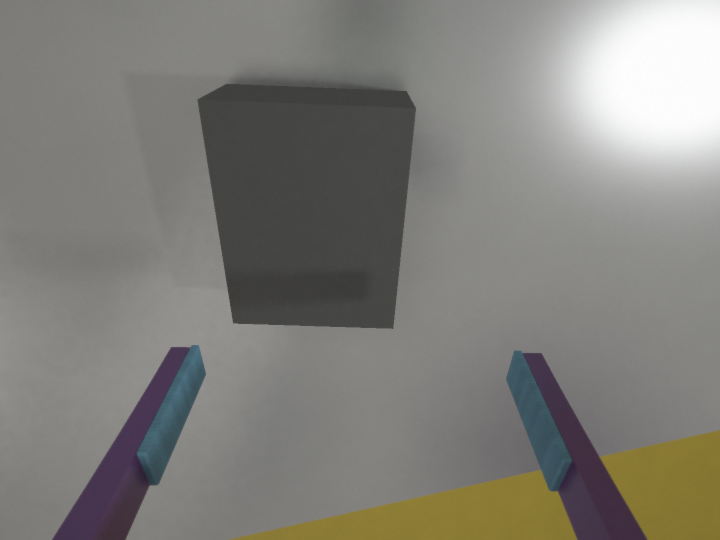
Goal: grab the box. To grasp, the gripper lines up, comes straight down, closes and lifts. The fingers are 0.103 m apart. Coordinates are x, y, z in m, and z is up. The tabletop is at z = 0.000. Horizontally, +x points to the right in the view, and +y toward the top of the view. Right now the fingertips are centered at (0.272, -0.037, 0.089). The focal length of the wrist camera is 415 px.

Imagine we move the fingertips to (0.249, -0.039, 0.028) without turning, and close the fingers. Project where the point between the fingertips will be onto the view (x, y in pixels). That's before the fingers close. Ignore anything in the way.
(309, 271)

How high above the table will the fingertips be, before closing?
0.028 m

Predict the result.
It's held firmly, and lifts cleanly.

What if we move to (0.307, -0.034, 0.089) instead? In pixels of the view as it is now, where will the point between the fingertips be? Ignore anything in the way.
(461, 357)

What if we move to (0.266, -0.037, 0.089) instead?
(338, 361)

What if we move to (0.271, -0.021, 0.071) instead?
(353, 294)

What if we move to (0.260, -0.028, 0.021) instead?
(332, 243)

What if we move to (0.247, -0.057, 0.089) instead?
(289, 403)

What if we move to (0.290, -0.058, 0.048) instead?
(399, 331)

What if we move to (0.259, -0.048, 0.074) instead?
(322, 355)
